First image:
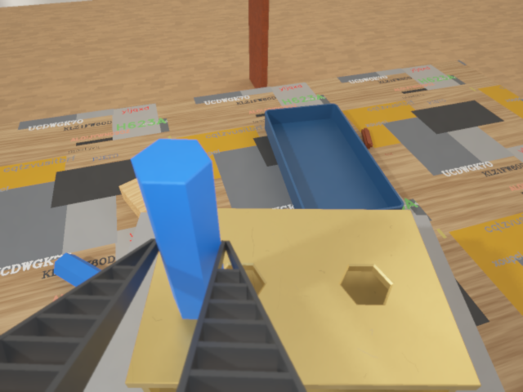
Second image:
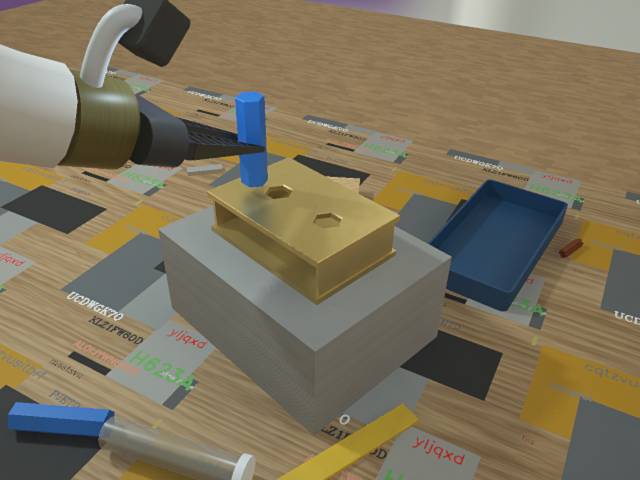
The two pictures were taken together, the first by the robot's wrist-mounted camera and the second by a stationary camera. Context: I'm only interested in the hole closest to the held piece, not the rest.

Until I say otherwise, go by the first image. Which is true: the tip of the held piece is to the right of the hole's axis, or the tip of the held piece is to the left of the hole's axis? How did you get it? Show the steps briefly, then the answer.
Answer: Bottom at (200, 297), hole at (239, 282)
Gap along the axis ≈ 8.3 mm
Pushed straight in, it lands at (202, 307)
Its miss has a component of 40.1 px to the left
Scale that way ≈ 2.16 px/mm
Offset = 40.1 / 2.16 = 18.6 mm
So: Left

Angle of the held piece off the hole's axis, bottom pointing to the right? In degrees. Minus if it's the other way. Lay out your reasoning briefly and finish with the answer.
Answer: Bottom at (200, 297)
50 mm back along its center line: (184, 222)
If it were straight, that would be at (184, 222)
The difference has a component of 0.0 px to the left
At about 2.99 px/mm, that's 0.0 / 2.99 = 0.0 mm
Its rear end leans asin(0.0 / 50) = 0° that way
So: 0

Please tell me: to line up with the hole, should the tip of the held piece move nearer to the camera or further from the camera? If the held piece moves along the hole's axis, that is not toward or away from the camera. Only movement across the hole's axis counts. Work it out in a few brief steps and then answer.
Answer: The first image: bottom at (200, 297), hole at (239, 282)
The second image: bottom at (254, 181), hole at (278, 191)
Let g be the gap along the axis, d the offset away from the first image's camera, and s the offset to the right in the first image
s ≈ -18.6 mm
In the first image it looks -5.2 mm out along the axis: 0.53 g + 0.84 d + 0.08 s = -5.2
In the second image it looks 9.3 mm out along the axis: 0.86 g + 0.4 d - 0.32 s = 9.3
Solving: g = 8.4 mm, d = -9.7 mm
So: Further

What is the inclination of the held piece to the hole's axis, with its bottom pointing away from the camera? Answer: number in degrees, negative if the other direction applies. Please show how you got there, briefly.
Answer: Bottom at (200, 297)
50 mm back along its center line: (184, 222)
If it were straight, that would be at (184, 222)
The difference has a component of 0.0 px nearer to the camera
At about 2.16 px/mm, that's 0.0 / 2.16 = 0.0 mm
Its rear end leans asin(0.0 / 50) = 0° that way
So: 0

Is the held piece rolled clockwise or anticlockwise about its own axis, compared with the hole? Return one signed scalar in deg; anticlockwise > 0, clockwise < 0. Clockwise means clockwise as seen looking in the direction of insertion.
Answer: -1
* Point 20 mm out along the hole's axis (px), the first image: (238, 257)
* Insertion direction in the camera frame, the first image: [-0.01, 0.72, 0.70]
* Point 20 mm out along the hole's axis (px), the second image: (277, 171)
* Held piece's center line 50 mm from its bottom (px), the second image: (251, 128)
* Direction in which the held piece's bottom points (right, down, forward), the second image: [-0.02, 0.81, 0.59]
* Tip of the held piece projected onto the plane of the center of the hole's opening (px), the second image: (255, 189)
